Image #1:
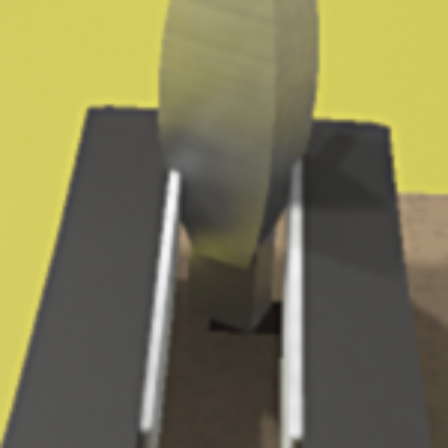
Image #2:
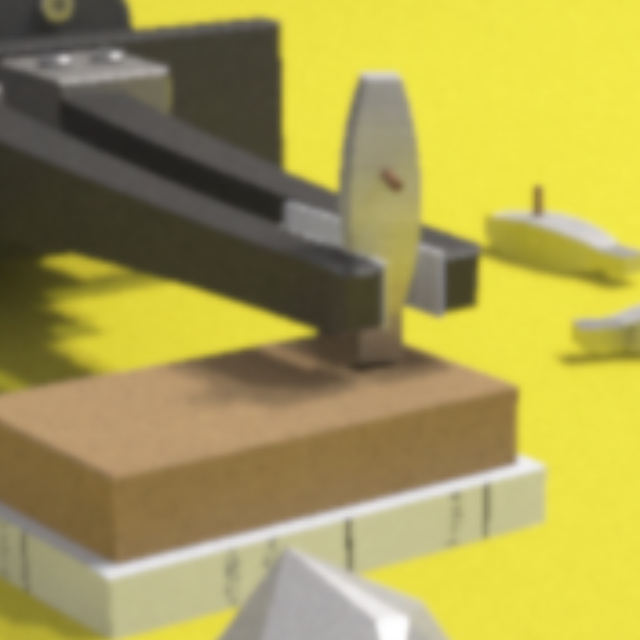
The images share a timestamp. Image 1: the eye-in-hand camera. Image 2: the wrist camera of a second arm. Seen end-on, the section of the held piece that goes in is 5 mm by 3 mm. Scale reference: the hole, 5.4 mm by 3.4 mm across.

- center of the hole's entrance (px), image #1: [246, 315]
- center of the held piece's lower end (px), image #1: [229, 309]
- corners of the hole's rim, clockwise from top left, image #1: [209, 296], [284, 300], [284, 333], [207, 329]
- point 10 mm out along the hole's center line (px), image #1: [254, 206]
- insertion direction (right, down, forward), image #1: [-0.09, 0.80, 0.59]
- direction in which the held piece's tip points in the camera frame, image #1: [-0.08, 0.81, 0.58]
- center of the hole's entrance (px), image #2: [370, 365]
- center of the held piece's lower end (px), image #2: [378, 358]
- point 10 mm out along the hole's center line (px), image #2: [369, 279]
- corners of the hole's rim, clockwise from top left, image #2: [341, 365], [380, 357], [398, 364], [359, 372]
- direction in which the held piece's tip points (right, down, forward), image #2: [-0.06, 0.91, 0.40]
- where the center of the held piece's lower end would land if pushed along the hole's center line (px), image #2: [378, 363]
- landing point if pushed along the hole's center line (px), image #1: [229, 315]
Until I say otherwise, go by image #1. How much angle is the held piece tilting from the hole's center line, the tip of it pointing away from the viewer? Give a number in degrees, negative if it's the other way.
-0.9
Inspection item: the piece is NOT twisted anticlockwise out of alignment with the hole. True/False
True
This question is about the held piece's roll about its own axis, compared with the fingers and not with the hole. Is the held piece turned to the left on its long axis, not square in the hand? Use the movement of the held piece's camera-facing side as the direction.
yes
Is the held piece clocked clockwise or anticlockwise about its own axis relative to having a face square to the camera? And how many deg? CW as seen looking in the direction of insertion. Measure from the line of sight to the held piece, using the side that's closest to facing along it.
clockwise, 24.9°
